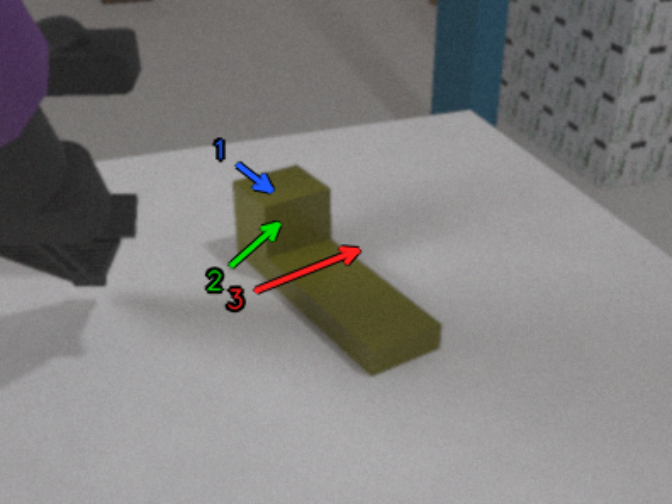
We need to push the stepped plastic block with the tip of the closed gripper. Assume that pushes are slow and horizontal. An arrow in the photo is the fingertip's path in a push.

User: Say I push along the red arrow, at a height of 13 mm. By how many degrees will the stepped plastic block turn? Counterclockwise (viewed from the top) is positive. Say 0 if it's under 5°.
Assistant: 46
